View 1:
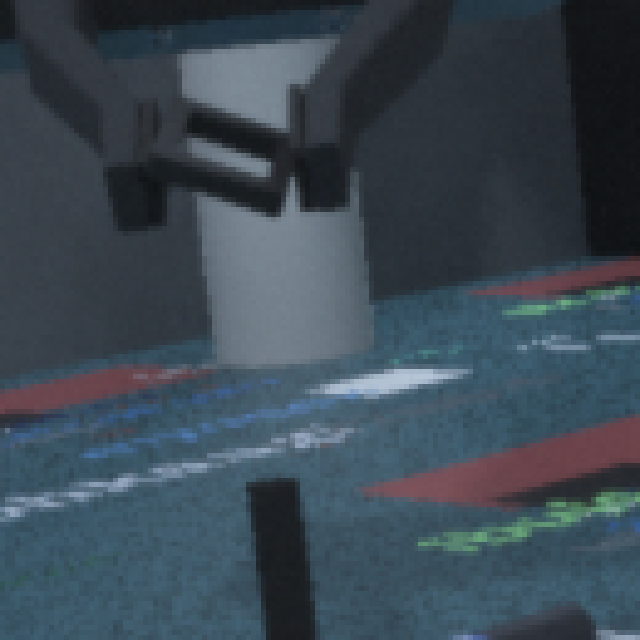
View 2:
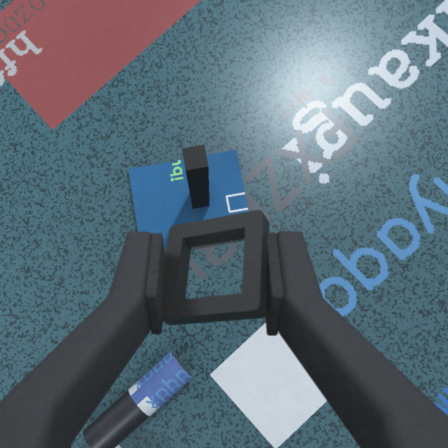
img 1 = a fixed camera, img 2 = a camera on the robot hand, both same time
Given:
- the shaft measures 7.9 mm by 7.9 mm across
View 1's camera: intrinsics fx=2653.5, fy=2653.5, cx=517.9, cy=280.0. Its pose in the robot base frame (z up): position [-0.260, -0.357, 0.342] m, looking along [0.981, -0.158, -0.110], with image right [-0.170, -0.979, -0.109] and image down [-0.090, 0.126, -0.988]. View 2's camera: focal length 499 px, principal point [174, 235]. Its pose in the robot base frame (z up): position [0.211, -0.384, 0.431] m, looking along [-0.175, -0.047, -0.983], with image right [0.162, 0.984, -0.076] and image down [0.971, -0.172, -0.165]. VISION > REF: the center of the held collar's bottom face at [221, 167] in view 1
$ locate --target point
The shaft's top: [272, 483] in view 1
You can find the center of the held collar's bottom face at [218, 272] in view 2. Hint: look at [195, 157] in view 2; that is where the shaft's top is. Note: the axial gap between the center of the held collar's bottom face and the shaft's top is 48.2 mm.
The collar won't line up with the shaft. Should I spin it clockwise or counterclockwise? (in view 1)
Spin it 10° counterclockwise.
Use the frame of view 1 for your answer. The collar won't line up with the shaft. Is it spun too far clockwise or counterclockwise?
It's spun 10° too far clockwise.
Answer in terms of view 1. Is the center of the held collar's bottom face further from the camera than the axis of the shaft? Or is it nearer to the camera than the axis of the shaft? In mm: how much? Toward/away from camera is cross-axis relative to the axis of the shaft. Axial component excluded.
further, 44 mm
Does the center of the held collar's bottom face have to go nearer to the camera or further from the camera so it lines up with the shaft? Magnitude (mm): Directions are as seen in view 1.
nearer, 44 mm
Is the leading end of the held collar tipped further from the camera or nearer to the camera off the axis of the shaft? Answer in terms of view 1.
further
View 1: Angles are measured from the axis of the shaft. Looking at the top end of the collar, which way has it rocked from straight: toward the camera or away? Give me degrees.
Toward the camera, 26°
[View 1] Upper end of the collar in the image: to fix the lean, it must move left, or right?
left
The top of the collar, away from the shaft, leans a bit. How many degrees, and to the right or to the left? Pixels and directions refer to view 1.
22° to the right
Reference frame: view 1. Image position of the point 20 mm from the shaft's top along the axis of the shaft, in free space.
[257, 359]
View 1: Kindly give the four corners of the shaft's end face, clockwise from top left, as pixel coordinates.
[246, 482], [295, 476], [299, 484], [249, 491]
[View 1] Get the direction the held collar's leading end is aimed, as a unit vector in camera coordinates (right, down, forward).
[-0.33, 0.83, 0.45]
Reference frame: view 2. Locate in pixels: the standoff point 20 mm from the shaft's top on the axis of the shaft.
[192, 136]
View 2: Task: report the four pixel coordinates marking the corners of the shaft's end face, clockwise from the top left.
[181, 148], [204, 144], [208, 166], [185, 170]
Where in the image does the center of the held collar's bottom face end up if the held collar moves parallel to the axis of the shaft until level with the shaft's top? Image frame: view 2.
[217, 286]
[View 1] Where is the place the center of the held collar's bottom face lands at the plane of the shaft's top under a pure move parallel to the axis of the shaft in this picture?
[254, 441]
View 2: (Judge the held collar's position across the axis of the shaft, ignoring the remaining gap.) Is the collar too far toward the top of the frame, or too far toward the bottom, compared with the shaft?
Too far toward the bottom
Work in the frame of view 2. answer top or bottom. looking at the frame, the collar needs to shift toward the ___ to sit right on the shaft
top
